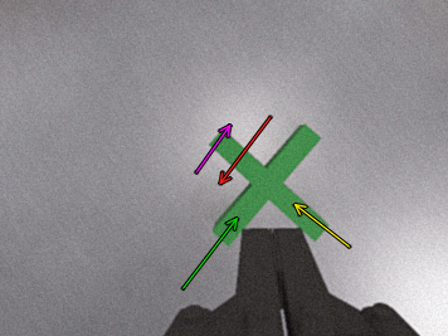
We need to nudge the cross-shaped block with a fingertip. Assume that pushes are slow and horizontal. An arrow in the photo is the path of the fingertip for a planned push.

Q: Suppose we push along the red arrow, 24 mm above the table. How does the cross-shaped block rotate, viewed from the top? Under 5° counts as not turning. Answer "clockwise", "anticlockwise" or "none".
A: anticlockwise
